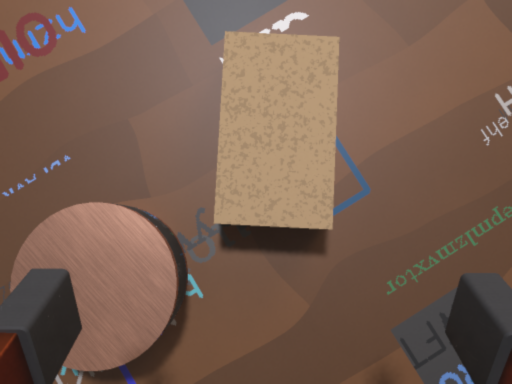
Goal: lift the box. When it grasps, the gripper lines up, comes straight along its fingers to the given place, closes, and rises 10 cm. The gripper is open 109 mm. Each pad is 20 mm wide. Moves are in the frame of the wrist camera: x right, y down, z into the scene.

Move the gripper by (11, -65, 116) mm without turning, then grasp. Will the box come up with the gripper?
Yes

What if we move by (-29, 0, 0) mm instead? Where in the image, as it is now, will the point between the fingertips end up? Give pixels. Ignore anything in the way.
(163, 302)

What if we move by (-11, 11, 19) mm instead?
(230, 318)

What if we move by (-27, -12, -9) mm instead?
(164, 265)

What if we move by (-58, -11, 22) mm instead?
(95, 252)
